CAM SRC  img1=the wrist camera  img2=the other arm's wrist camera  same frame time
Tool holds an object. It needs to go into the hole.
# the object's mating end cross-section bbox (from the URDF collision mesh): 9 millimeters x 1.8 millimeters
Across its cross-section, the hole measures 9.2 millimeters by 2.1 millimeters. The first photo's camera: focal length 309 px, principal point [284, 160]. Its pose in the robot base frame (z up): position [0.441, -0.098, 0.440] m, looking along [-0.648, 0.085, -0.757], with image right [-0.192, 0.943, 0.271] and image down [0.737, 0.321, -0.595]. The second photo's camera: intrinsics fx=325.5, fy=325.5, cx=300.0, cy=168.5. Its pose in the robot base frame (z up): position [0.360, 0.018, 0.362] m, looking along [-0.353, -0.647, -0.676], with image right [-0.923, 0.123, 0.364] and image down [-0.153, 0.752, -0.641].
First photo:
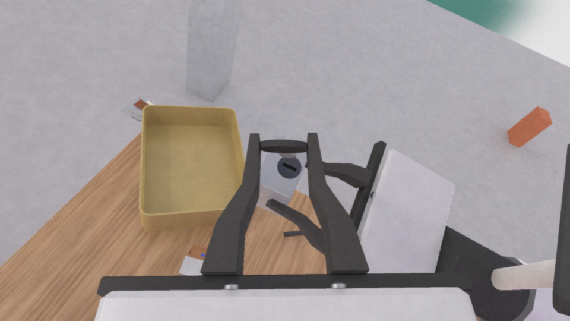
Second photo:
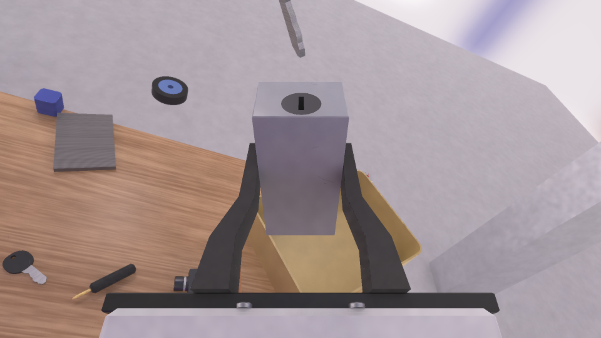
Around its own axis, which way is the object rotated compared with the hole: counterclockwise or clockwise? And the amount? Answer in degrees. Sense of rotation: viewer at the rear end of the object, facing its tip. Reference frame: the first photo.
21 degrees counterclockwise
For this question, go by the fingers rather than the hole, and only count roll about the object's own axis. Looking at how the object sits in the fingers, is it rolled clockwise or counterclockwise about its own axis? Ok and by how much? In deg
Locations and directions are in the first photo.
2 degrees clockwise
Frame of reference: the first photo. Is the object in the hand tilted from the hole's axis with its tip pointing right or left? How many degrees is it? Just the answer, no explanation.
7 degrees right
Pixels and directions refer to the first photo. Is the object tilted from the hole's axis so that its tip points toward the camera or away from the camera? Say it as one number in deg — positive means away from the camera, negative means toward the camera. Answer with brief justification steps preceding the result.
Tip at [290, 156]
30 mm back along its center line: [284, 147]
If it were straight, that would be at [297, 134]
The difference has a component of 15.7 px toward the camera
At about 1.99 px/mm, that's 15.7 / 1.99 = 7.9 mm
Its rear end leans asin(7.9 / 30) = 15° that way, so its tip points away from the camera
Answer: 15
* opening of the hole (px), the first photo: [289, 167]
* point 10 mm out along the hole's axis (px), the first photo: [291, 161]
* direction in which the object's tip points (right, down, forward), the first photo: [0.11, 0.11, 0.99]
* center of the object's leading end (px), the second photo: [301, 55]
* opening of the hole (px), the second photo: [301, 103]
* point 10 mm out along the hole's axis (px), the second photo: [301, 78]
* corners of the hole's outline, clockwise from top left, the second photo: [298, 96], [303, 96], [304, 110], [298, 110]
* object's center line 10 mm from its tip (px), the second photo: [292, 25]
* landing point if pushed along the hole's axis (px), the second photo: [301, 101]
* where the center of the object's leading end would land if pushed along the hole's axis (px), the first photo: [287, 166]
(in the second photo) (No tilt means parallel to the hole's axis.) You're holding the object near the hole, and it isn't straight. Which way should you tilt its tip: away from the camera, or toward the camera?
away
